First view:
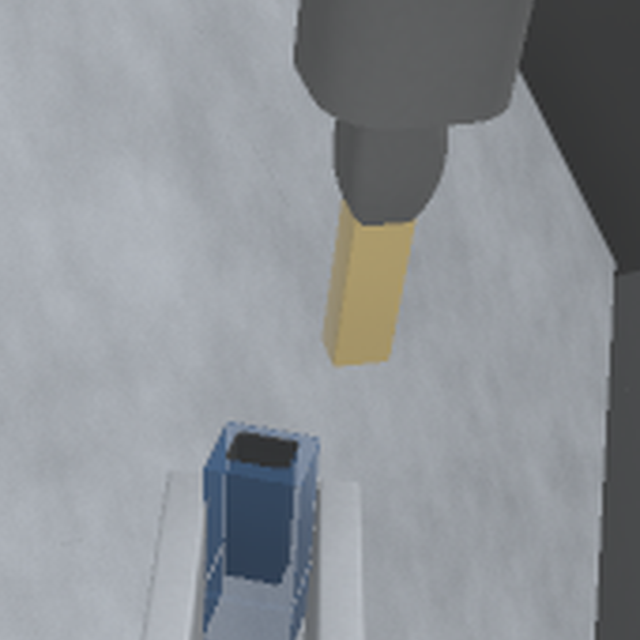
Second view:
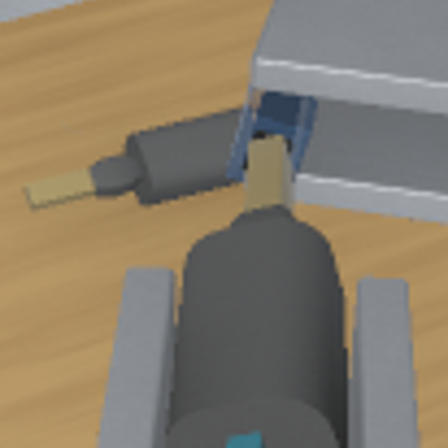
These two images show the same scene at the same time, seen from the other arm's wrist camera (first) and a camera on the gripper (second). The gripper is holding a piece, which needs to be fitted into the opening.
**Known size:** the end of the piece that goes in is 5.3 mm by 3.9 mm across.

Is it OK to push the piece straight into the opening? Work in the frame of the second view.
No. Tilt the piece's rear end 5° to the left and 4° further from the camera, pivoting on its tip. Turn it 30° clockwise, as seen from its rear end. Shift the piece 7.9 mm further from the camera. Then push it straight in.

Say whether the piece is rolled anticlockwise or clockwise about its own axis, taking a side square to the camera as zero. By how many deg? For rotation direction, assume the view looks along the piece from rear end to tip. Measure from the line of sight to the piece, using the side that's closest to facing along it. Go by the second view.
anticlockwise, 16°

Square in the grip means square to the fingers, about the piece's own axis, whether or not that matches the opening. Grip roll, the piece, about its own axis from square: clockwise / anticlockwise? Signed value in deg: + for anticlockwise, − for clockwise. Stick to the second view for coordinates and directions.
16
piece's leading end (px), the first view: [354, 351]
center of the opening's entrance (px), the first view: [262, 450]
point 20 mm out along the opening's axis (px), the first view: [271, 261]
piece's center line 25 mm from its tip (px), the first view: [399, 88]
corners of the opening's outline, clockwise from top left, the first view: [238, 431], [298, 442], [287, 469], [225, 458]
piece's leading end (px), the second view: [271, 157]
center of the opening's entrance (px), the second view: [267, 156]
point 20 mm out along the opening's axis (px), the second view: [245, 254]
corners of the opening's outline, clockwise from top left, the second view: [255, 129], [293, 141], [279, 182], [242, 171]
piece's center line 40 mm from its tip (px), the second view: [261, 376]
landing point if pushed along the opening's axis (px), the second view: [284, 100]
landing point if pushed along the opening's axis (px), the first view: [344, 463]
